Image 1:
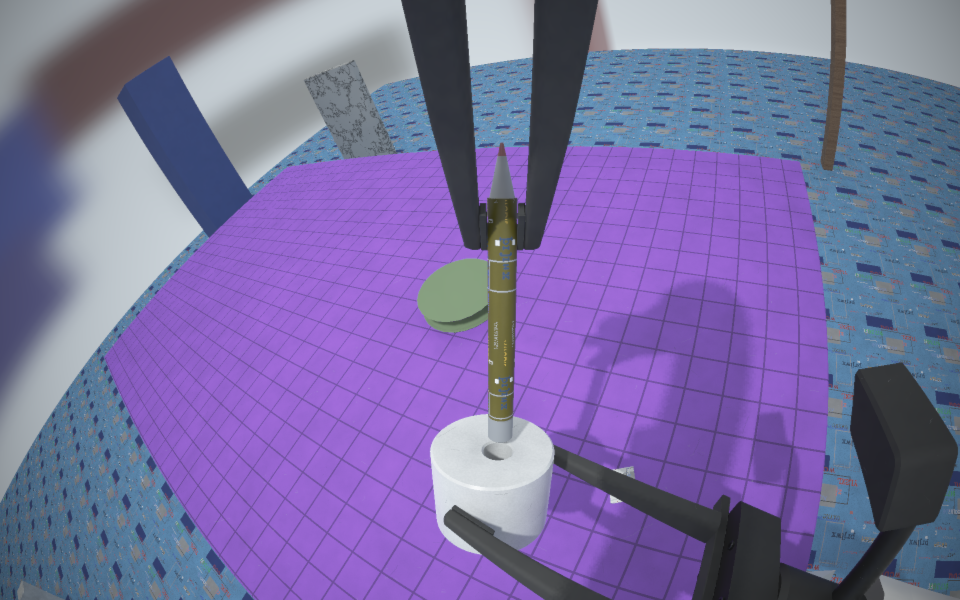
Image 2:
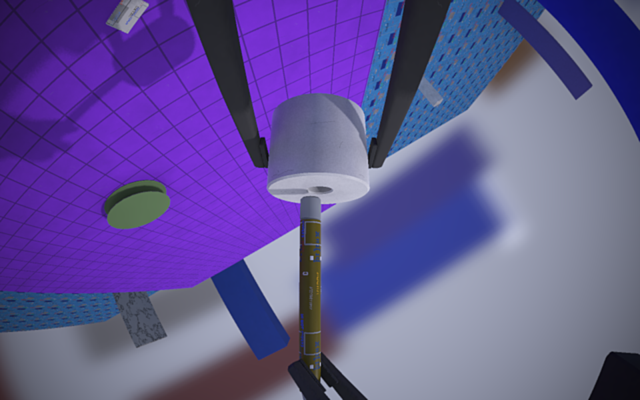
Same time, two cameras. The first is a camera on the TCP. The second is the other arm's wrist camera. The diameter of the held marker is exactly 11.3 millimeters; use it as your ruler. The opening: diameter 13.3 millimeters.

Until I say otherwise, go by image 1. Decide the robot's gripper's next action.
Move the held marker 0.9 mm left and 5.1 mm closer to the camera. Then guide it straight in.
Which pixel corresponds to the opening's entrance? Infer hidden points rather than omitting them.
x=497, y=450
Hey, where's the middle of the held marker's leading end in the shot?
x=500, y=436
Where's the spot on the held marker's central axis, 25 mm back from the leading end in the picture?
x=500, y=391
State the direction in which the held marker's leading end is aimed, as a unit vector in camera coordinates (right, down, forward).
[0.01, 0.96, 0.28]
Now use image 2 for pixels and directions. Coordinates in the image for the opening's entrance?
x=319, y=190
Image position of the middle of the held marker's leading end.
x=310, y=198
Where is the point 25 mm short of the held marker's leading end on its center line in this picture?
x=310, y=243
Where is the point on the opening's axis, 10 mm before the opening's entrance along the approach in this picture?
x=319, y=208
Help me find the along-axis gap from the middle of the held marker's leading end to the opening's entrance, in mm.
3.8
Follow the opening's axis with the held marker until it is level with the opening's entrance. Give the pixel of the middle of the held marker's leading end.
x=310, y=191
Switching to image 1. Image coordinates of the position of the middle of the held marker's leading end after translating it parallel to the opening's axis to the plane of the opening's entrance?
x=500, y=443
